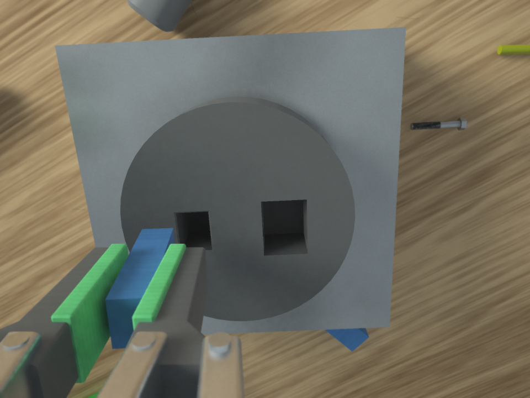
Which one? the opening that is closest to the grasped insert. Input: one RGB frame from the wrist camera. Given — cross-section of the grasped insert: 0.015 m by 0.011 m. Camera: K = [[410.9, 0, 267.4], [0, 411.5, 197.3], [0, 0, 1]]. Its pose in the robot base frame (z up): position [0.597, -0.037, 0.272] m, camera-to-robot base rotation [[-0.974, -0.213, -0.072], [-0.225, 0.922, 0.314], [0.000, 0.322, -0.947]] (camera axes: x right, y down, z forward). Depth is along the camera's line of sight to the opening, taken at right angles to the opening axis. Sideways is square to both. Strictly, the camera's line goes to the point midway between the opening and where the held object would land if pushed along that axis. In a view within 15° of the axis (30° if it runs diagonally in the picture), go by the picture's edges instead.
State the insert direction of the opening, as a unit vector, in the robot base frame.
[0.00, 0.00, -1.00]
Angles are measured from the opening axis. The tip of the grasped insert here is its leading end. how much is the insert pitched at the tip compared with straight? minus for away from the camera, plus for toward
-2°
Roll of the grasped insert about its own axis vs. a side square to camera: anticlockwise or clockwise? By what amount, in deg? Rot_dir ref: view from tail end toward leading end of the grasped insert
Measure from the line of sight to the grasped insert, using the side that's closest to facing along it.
23° anticlockwise
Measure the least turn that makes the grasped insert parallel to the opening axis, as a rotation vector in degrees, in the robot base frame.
[-1, 5, 0]
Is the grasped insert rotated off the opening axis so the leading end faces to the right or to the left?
Left
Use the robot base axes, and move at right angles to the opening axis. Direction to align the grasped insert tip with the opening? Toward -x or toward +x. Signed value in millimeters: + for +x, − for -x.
-9.8
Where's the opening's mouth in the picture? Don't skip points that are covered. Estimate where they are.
(194, 232)
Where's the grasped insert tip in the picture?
(159, 247)
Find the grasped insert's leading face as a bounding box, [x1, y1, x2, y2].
[142, 228, 176, 266]
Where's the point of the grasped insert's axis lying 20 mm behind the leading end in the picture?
(149, 274)
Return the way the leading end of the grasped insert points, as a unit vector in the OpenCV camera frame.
[-0.09, -0.32, 0.94]
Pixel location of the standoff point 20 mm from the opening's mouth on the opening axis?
(184, 254)
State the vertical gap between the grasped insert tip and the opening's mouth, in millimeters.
17.8
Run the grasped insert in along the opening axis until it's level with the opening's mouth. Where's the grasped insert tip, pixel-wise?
(170, 228)
